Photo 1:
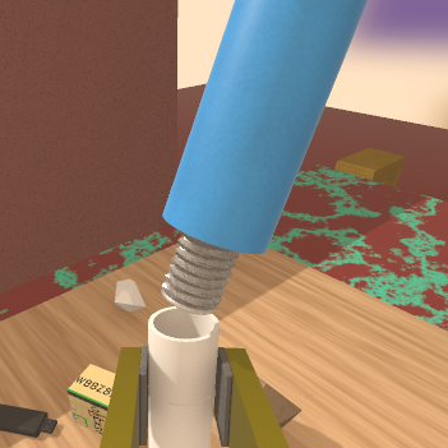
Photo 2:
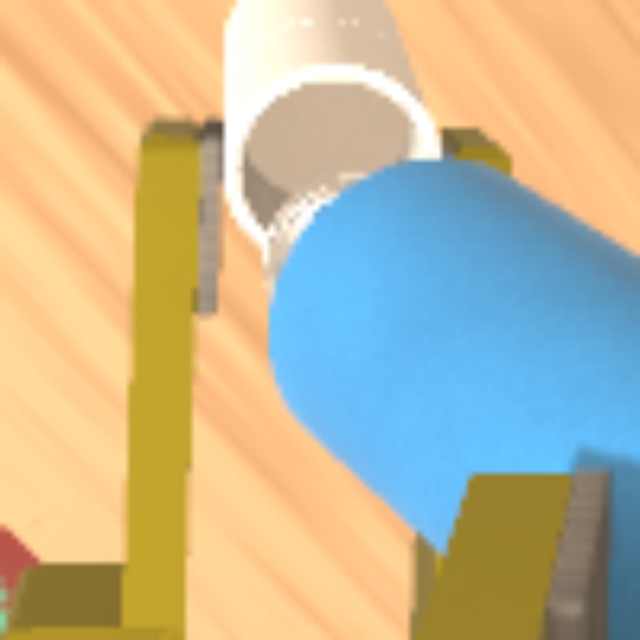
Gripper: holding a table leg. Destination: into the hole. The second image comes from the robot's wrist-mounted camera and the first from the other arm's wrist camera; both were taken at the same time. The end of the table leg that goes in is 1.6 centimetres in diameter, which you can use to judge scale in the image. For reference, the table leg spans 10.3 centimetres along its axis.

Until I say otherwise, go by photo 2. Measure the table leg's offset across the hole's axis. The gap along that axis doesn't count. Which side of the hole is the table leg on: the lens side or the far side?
the far side

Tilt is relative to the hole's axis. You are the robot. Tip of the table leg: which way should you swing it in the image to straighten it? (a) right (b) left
a

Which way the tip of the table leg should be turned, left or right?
It should be turned to the right.

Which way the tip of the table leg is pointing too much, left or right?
It points too much to the left.
